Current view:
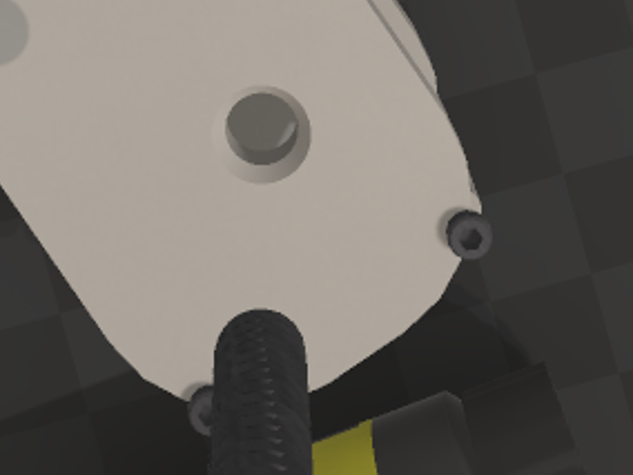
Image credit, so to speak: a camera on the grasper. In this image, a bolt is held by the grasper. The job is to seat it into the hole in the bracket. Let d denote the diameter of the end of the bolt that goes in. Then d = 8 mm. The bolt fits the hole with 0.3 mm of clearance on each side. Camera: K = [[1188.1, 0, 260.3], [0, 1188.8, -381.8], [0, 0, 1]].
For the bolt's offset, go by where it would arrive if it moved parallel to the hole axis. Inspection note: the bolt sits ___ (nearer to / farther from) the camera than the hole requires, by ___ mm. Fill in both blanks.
Farther from, 2.0 mm
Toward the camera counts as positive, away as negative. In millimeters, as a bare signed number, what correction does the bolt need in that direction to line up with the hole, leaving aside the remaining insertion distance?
2.0
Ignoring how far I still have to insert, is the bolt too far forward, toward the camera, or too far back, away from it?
It's too far back.
